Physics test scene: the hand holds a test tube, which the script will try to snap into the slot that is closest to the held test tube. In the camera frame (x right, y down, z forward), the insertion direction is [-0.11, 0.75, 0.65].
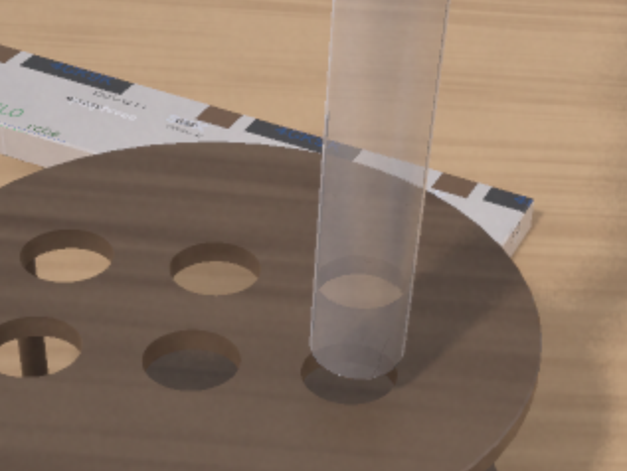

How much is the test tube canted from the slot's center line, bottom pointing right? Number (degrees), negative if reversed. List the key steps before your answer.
Bottom at [357, 348]
50 mm back along its center line: [382, 91]
If it were straight, that would be at [371, 65]
The difference has a component of 12.2 px right
At about 7.34 px/mm, that's 12.2 / 7.34 = 1.7 mm
Its top leans asin(1.7 / 50) = 2° that way, so its bottom points left
So: -2
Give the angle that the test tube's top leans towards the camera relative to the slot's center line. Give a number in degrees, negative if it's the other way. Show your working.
Bottom at [357, 348]
50 mm back along its center line: [382, 91]
If it were straight, that would be at [371, 65]
The difference has a component of 21.7 px towards the camera
At about 3.6 px/mm, that's 21.7 / 3.6 = 6.0 mm
Its top leans asin(6.0 / 50) = 7° that way, so its bottom points away from the camera
So: 7
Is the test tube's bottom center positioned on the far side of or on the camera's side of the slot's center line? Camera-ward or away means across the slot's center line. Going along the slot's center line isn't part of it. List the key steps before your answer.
Bottom at [357, 348], slot at [349, 373]
Gap along the axis ≈ 7.6 mm
Pushed straight in, it lands at [355, 385]
Its miss has a component of 11.6 px towards the camera
Scale that way ≈ 3.92 px/mm
Offset = 11.6 / 3.92 = 3.0 mm
So: camera's side
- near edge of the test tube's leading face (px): [355, 379]
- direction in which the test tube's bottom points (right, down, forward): [-0.15, 0.66, 0.73]
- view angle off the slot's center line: 50°
